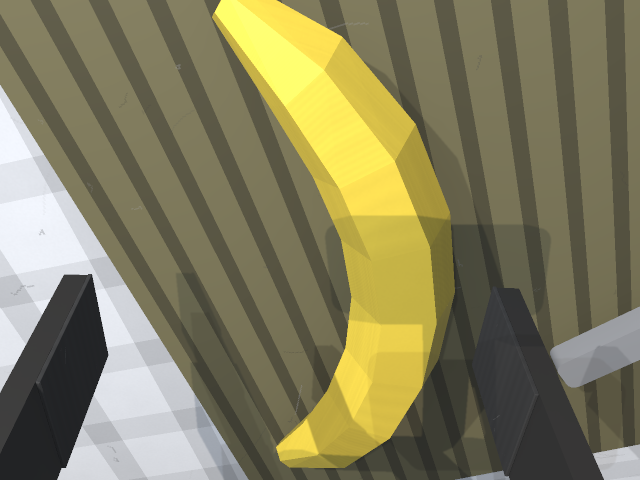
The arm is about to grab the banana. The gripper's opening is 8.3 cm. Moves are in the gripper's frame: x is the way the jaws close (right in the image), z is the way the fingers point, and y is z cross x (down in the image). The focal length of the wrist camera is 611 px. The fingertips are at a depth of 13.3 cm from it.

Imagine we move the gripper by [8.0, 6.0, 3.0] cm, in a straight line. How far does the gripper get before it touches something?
About 8.1 cm
